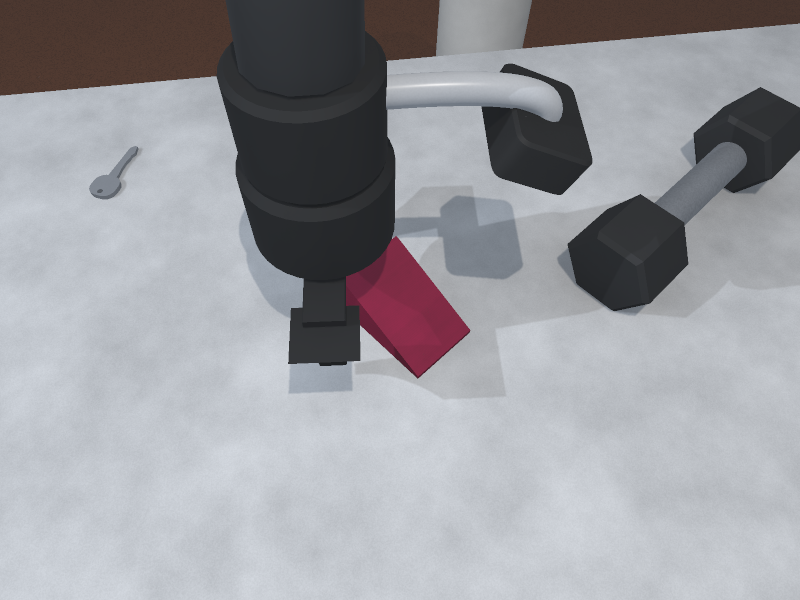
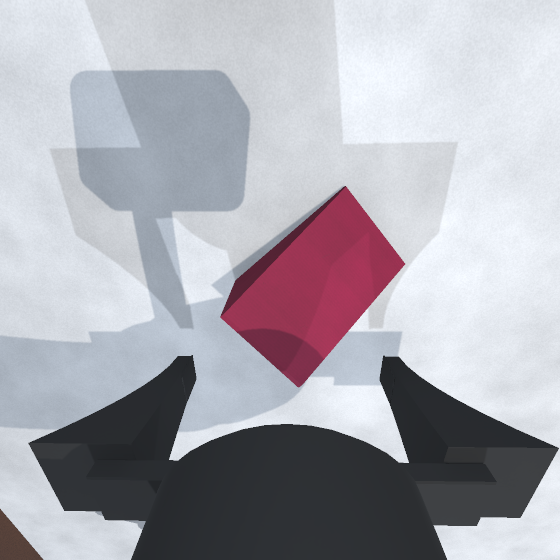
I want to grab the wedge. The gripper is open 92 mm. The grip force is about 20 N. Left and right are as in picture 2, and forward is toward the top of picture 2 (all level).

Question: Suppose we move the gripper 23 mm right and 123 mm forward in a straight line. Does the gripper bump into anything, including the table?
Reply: No
